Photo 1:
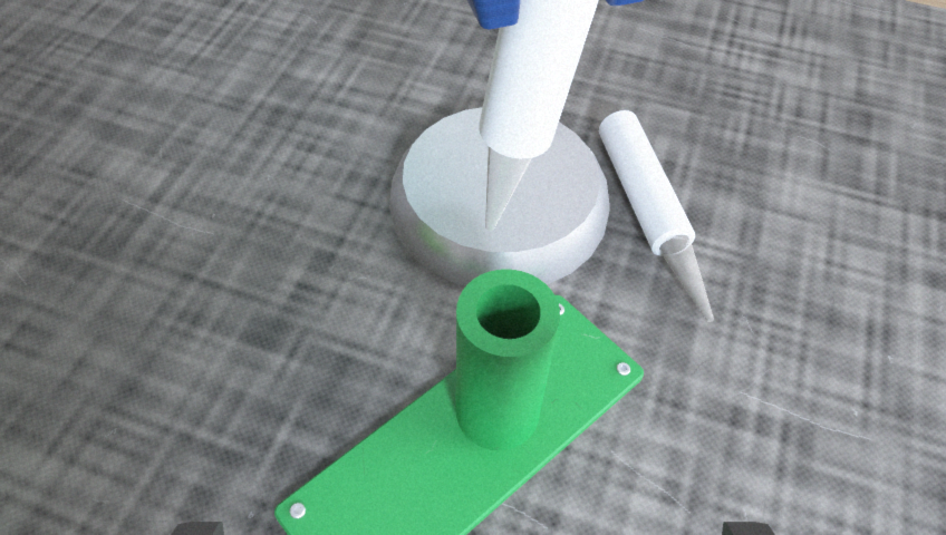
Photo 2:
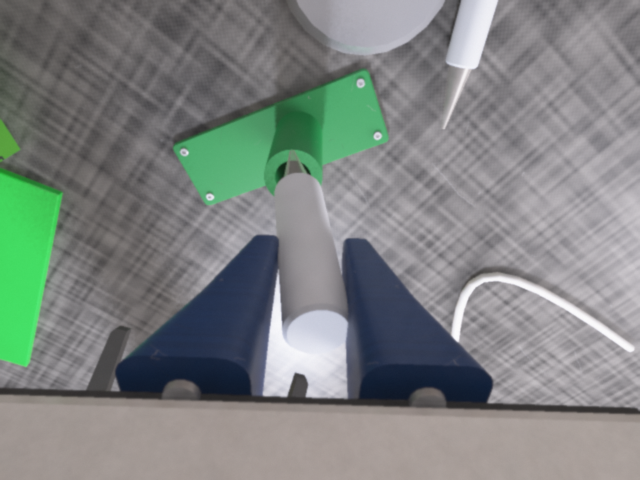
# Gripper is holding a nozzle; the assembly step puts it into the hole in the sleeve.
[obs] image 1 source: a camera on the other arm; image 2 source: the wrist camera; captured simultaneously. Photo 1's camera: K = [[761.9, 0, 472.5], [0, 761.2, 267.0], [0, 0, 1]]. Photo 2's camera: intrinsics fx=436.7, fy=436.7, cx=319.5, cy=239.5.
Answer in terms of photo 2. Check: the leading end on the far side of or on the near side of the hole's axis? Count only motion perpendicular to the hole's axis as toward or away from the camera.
Near side
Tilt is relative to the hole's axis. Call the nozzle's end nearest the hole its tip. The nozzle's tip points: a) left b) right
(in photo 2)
a
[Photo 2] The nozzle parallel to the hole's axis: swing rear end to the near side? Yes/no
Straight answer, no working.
Yes
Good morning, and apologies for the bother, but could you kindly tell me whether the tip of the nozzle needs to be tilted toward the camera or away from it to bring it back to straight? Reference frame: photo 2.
Away
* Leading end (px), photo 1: (489, 227)
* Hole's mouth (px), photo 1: (508, 311)
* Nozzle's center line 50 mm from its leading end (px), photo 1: (534, 62)
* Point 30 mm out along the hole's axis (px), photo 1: (516, 233)
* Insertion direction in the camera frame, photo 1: [-0.02, 0.59, 0.81]
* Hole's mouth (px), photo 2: (293, 177)
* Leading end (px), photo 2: (292, 152)
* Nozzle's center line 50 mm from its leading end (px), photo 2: (302, 224)
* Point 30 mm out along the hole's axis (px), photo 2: (288, 211)
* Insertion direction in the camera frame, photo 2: [0.00, -0.53, 0.85]
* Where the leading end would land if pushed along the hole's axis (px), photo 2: (294, 141)
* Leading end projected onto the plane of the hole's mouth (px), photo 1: (487, 259)
